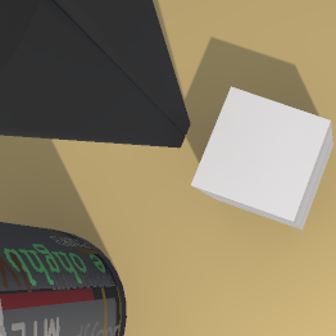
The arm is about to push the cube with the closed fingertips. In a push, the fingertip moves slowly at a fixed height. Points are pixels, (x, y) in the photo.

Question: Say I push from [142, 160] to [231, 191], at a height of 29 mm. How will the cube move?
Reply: It slides, and turns counterclockwise by about 20° (seen from above).
